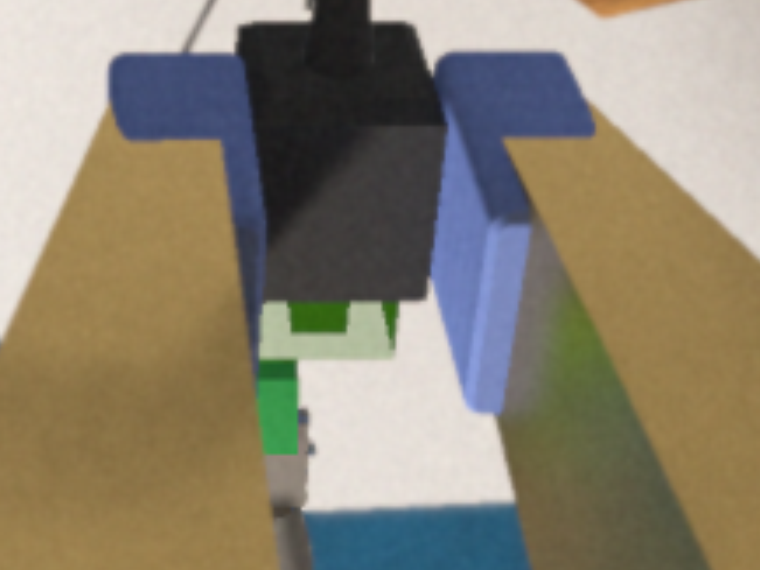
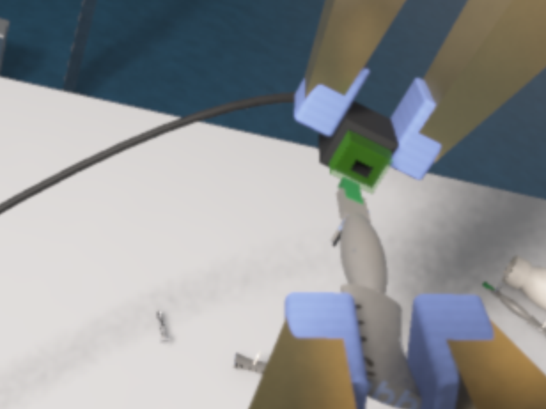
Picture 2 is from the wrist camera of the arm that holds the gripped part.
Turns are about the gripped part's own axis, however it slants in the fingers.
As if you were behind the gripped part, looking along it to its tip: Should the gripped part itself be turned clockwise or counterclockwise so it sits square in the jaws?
Counterclockwise
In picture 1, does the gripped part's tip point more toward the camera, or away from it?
Toward
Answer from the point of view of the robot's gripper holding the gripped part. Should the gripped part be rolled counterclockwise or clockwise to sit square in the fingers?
Counterclockwise
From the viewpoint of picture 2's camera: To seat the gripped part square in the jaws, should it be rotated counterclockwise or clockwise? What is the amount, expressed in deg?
Counterclockwise, 25°
